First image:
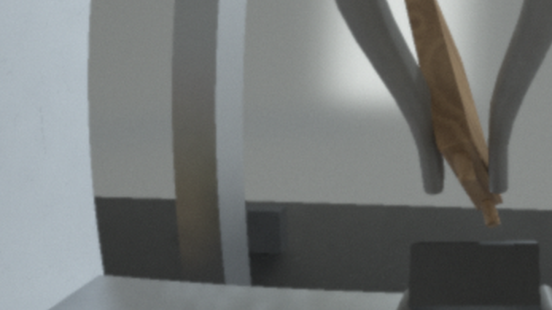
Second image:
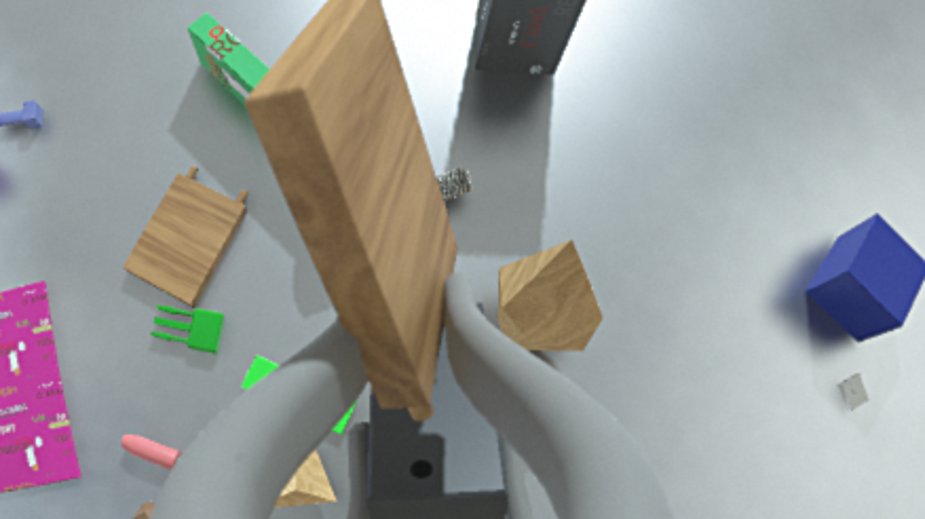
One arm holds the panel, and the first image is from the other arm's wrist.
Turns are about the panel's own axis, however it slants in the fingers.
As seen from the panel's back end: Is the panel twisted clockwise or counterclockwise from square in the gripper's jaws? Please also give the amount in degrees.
clockwise, 10 degrees
